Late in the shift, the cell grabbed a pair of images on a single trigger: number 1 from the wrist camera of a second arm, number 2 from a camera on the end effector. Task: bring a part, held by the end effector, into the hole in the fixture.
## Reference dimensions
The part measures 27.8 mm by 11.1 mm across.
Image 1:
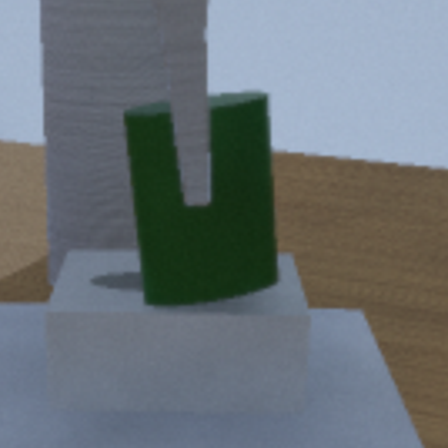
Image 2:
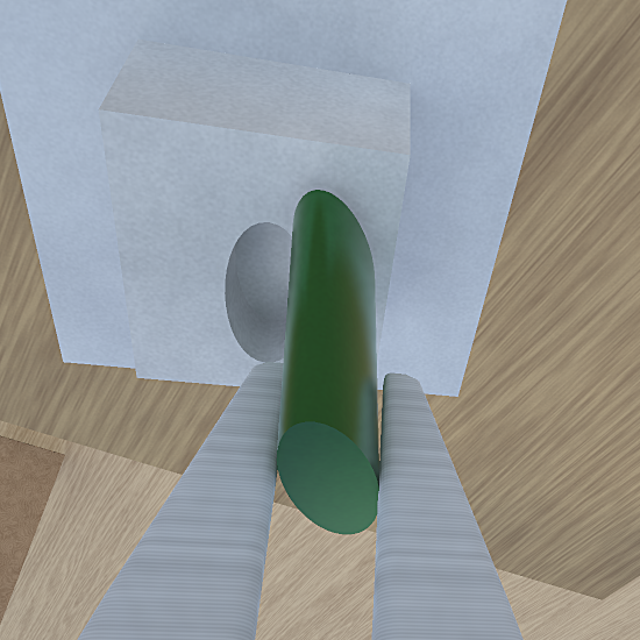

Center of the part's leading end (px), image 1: (212, 290)
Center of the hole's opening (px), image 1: (161, 281)
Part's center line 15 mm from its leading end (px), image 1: (206, 219)
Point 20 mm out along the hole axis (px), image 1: (162, 188)
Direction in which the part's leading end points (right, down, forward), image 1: [0.07, 0.92, 0.39]
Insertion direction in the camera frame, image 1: [-0.03, 0.94, 0.34]
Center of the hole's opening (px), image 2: (267, 298)
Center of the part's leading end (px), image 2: (335, 261)
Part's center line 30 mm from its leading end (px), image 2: (332, 429)
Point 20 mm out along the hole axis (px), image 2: (249, 392)
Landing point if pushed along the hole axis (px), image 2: (336, 254)
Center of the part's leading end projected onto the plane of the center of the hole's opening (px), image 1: (212, 298)

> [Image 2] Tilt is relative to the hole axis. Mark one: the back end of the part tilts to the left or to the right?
right

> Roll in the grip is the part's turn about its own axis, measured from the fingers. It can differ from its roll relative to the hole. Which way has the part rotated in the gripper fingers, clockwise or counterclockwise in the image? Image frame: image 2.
Counterclockwise

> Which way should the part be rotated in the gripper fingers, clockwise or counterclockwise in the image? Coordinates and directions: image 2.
Clockwise

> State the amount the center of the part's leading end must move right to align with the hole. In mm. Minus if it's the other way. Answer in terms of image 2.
-9.3

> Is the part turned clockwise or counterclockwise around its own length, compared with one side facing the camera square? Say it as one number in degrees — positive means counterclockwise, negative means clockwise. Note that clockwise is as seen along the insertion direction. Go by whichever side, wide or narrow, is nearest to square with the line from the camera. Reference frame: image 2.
12

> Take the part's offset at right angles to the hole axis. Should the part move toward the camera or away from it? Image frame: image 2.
away

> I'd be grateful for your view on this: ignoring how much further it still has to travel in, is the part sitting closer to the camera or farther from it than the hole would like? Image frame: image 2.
closer

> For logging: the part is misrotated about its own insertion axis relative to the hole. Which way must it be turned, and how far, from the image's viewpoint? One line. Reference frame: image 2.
clockwise 15 degrees

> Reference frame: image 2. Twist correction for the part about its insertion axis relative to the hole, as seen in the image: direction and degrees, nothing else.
clockwise 15°

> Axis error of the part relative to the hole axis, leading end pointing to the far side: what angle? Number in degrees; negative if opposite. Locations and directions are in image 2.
-6
